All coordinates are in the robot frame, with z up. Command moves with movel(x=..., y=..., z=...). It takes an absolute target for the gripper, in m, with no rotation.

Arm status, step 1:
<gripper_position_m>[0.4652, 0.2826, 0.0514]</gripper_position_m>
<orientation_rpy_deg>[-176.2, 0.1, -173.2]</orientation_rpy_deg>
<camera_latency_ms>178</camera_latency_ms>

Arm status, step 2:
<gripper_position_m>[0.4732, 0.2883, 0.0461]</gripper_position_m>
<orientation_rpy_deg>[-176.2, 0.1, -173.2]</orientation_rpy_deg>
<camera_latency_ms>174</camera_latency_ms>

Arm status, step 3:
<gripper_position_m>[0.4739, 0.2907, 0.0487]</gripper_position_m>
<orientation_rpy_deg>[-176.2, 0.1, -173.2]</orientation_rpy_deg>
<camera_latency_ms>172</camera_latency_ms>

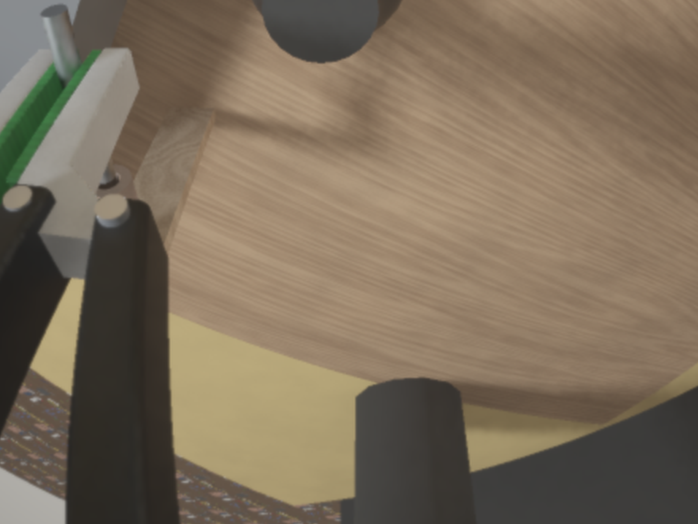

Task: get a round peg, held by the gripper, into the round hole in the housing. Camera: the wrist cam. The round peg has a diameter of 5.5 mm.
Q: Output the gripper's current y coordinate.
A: 0.2907 m
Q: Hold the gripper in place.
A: movel(x=0.4739, y=0.2907, z=0.0487)
